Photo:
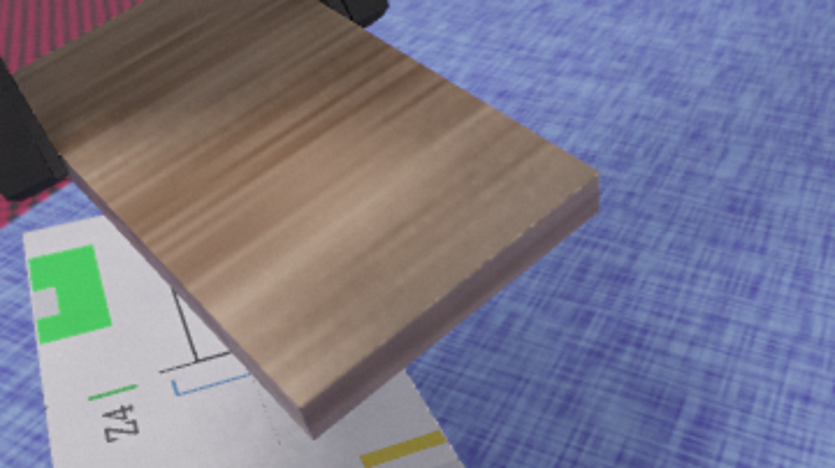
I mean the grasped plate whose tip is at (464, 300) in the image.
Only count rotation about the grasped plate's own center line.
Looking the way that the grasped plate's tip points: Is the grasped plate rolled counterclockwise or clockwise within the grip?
clockwise
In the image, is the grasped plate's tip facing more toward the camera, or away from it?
toward
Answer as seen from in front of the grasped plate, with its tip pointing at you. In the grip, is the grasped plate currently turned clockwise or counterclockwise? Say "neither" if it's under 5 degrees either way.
neither
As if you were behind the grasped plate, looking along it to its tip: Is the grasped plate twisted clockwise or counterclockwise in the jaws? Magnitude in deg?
clockwise, 3 degrees
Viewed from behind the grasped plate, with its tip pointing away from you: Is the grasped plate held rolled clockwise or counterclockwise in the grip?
clockwise
